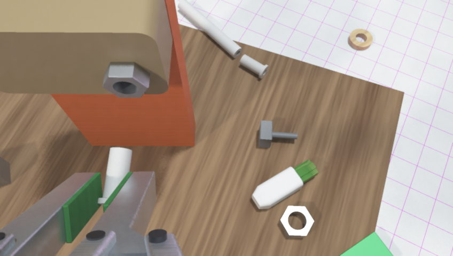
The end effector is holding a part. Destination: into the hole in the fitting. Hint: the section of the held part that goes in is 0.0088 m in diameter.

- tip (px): (121, 149)
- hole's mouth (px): (125, 88)
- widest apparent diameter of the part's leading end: 22 px
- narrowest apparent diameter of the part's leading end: 4 px
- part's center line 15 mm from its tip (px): (115, 186)
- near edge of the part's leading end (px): (121, 147)
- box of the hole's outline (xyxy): [112, 81, 137, 94]
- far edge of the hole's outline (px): (124, 93)
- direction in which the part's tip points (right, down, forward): [0.07, -0.96, 0.27]
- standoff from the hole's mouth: 22 mm
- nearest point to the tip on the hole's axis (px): (118, 137)
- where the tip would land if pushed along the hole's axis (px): (127, 103)
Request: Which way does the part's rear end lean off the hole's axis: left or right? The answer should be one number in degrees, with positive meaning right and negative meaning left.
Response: 0
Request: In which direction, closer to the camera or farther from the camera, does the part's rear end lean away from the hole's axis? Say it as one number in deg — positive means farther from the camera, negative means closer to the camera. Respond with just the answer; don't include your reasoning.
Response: 10
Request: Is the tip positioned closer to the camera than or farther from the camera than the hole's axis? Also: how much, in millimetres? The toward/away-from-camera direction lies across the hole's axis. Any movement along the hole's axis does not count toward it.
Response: farther, 13 mm
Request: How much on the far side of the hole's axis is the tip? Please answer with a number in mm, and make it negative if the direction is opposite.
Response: 13
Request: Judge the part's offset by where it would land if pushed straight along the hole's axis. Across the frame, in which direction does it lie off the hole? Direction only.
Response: right
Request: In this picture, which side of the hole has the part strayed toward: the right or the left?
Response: It has strayed toward the right.
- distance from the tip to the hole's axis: 13 mm
